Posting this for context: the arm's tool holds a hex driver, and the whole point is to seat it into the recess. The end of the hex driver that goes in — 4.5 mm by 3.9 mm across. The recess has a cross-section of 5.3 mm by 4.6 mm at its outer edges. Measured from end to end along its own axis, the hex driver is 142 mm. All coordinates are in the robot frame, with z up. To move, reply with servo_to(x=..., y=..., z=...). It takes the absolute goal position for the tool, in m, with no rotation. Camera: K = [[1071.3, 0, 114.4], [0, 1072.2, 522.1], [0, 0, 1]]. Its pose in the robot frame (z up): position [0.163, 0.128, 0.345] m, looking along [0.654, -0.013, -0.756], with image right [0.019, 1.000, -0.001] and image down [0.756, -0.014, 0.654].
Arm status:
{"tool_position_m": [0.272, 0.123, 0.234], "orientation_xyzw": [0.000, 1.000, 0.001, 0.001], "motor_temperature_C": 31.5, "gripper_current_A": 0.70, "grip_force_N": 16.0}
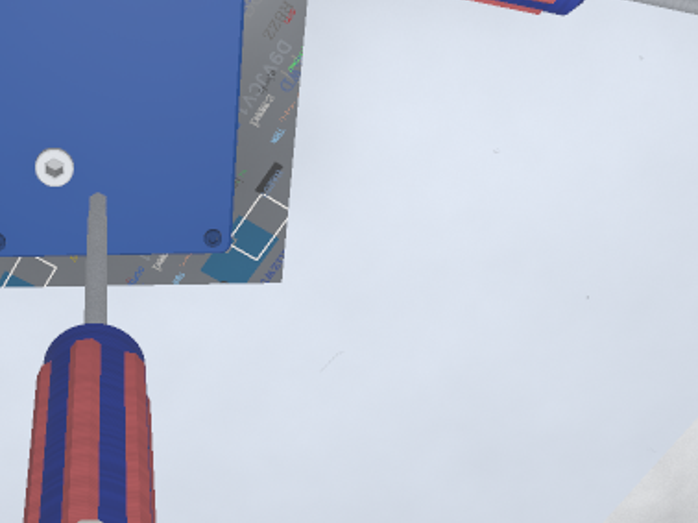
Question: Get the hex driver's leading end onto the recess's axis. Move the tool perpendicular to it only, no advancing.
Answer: servo_to(x=0.281, y=0.110, z=0.234)
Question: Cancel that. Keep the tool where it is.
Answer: servo_to(x=0.272, y=0.123, z=0.234)
